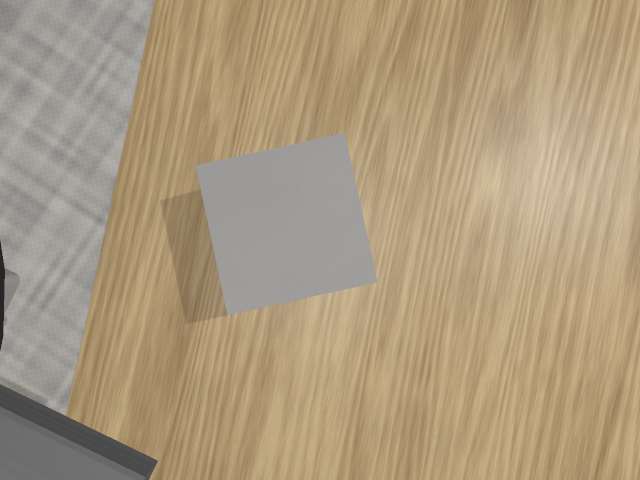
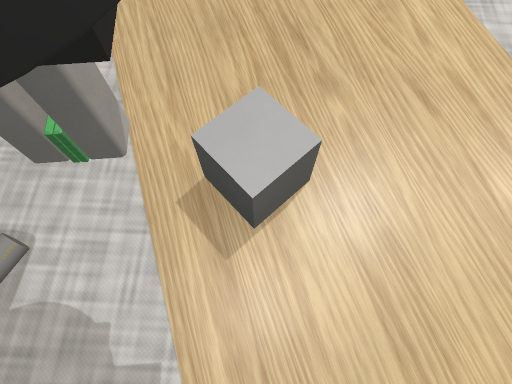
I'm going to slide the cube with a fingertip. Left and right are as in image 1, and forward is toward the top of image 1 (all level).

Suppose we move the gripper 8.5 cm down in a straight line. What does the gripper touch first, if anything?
Nothing
